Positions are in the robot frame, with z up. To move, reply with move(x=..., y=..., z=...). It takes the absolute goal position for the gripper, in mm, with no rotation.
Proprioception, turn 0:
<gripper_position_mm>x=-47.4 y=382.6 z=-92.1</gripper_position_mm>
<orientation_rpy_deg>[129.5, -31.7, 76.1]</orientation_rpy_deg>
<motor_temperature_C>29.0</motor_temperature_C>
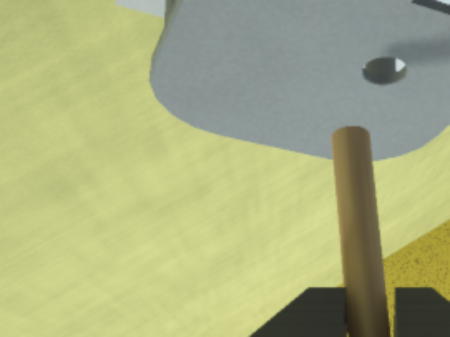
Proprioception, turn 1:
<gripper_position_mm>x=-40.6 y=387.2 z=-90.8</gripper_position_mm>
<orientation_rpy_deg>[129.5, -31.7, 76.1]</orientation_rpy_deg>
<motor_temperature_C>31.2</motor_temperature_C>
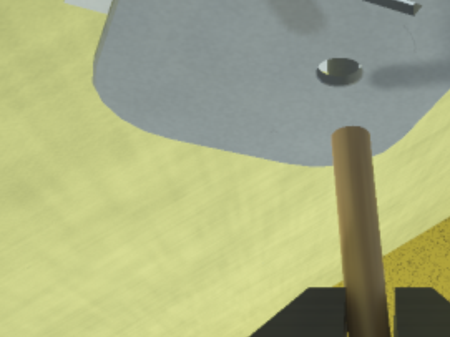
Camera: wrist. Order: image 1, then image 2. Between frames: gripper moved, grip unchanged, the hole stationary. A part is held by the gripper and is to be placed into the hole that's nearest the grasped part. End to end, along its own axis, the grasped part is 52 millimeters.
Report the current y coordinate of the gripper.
387.2 mm
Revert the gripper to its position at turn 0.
move(x=-47.4, y=382.6, z=-92.1)
